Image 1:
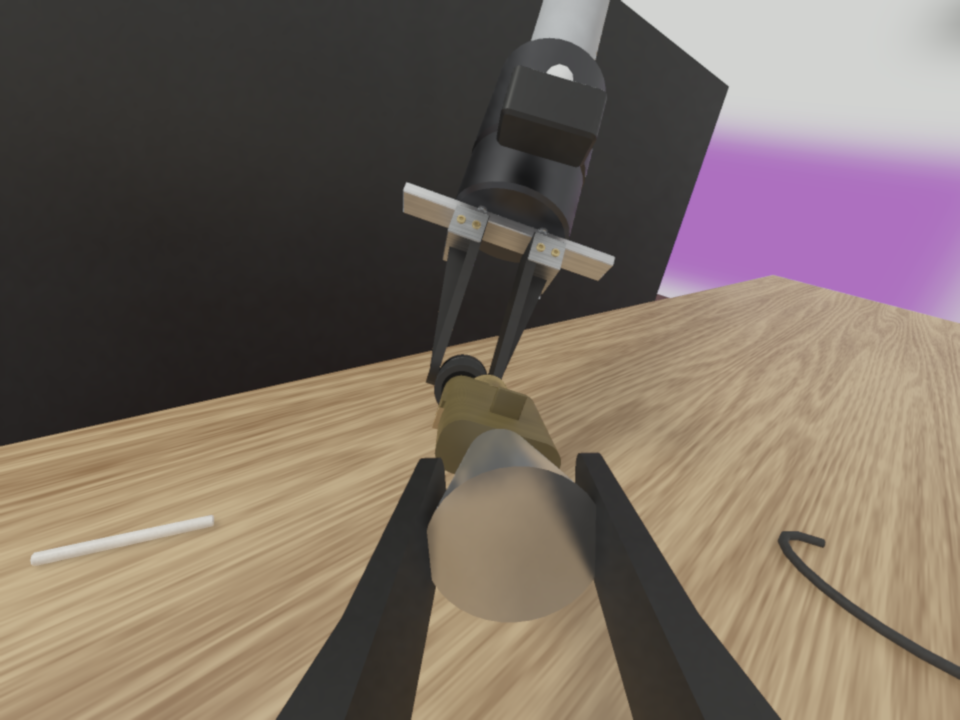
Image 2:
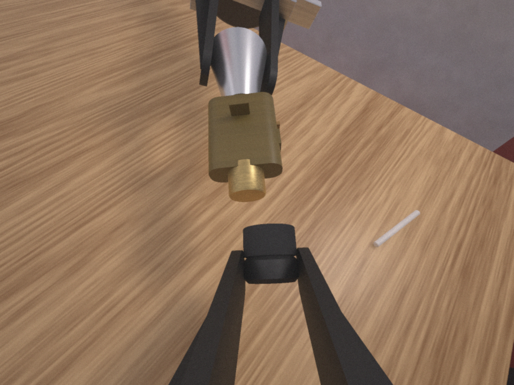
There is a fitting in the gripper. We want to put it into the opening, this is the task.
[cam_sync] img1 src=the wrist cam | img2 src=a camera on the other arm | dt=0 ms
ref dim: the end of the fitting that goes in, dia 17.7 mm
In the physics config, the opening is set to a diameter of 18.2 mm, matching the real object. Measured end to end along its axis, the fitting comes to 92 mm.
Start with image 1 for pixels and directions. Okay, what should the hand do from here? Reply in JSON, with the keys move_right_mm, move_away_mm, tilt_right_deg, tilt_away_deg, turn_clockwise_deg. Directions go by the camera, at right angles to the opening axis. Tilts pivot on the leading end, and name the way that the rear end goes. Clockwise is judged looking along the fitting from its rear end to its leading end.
{"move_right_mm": -10.5, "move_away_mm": 2.4, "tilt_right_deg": -2, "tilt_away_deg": -3, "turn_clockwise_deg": 0}
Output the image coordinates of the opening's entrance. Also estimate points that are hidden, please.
(461, 391)
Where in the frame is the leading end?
(486, 395)
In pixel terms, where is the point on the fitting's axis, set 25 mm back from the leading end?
(491, 419)
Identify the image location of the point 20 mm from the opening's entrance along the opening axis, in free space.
(460, 405)
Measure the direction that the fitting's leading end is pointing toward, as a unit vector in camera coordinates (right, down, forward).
[-0.05, -0.25, 0.97]
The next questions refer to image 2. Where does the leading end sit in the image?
(247, 196)
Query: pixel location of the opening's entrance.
(268, 228)
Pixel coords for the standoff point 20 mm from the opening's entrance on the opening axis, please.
(266, 188)
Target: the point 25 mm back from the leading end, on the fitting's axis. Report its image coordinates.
(244, 150)
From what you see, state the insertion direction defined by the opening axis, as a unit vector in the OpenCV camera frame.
[0.04, 0.95, -0.32]
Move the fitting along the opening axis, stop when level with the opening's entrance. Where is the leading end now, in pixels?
(248, 227)
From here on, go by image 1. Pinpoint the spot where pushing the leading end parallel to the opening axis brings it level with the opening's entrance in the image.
(485, 385)
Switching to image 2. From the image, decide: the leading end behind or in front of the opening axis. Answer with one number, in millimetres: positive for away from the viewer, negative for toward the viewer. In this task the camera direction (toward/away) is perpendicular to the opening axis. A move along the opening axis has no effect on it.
-5.3
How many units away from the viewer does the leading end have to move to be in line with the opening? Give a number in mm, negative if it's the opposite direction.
5.3
